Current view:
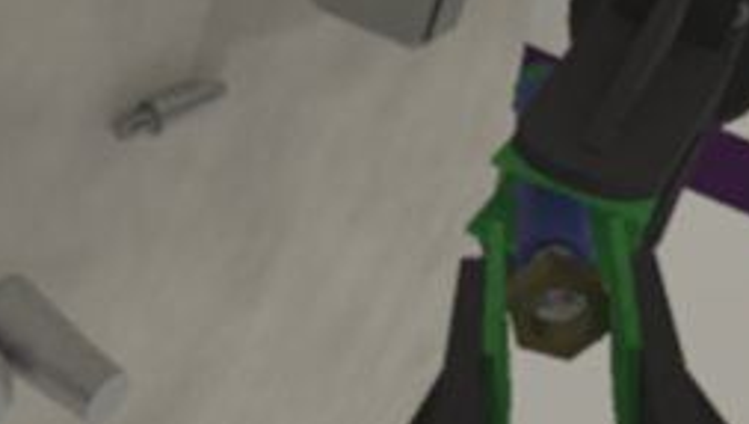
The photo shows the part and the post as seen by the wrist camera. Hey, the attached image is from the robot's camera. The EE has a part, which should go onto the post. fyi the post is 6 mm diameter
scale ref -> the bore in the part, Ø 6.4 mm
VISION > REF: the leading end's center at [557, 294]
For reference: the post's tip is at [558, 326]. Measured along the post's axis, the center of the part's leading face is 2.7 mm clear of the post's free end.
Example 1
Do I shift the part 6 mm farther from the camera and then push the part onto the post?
No. Swing the part's rear end 3 deg farther from the camera, pivoting on its leading end. Then make that move, and slide it straight on.
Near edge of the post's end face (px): [557, 303]
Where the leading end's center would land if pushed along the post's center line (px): [556, 282]
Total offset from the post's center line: 6 mm
